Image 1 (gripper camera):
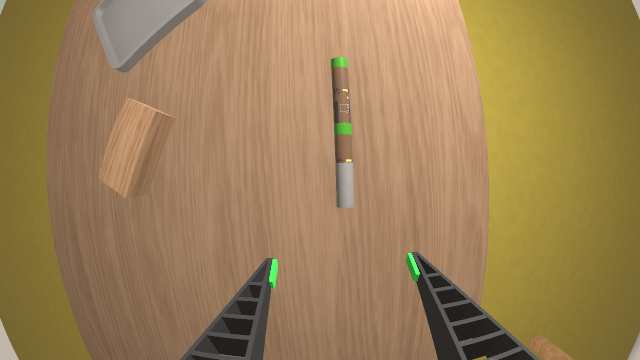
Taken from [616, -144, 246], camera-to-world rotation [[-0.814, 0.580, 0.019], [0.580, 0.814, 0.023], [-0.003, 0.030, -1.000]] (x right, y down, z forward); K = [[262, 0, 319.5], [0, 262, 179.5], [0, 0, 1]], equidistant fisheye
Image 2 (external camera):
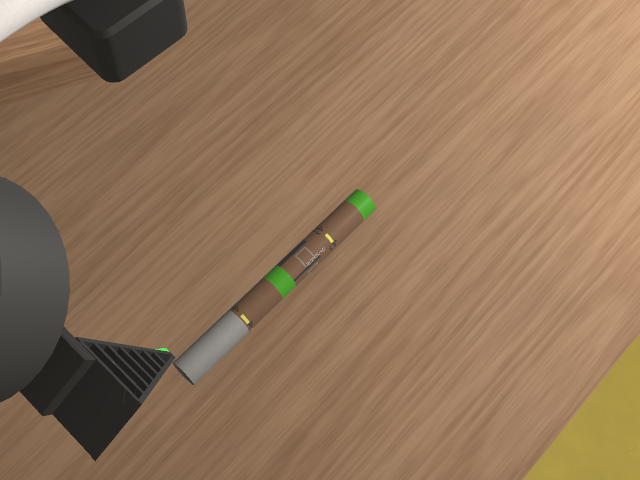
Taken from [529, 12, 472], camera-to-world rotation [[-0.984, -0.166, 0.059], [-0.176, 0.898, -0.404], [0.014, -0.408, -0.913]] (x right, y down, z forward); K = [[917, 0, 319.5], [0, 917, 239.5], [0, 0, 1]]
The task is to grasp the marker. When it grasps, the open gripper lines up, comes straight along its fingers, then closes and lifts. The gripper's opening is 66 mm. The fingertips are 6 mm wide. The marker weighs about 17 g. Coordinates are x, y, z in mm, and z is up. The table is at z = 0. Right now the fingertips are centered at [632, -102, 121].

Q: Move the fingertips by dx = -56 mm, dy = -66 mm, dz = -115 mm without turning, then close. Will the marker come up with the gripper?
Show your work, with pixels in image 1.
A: Open fingertips: [305, 128] and [375, 127]
Their height above the table: 6 mm
Way in: clear.
The fingers overlap it by 12 mm from their tips.
Width at the pads: 15 mm
Once gripped, the pads press on it head-on.
Weight: about 17 g
Center of mass: [342, 130]
The pads can hold that.
Answer: Yes.

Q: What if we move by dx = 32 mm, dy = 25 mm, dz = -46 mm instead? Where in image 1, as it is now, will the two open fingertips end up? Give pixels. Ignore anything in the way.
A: [273, 290] and [366, 287]

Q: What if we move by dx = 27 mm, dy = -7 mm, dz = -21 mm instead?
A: [240, 264] and [351, 263]

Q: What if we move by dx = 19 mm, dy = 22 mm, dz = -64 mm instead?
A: [288, 269] and [374, 266]

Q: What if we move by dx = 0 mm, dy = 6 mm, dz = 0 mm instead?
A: [284, 271] and [411, 264]

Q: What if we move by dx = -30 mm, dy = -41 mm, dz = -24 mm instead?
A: [283, 162] and [397, 159]

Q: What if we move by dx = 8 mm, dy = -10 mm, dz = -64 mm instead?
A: [274, 227] and [363, 225]

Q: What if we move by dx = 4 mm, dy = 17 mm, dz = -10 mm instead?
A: [293, 283] and [409, 276]
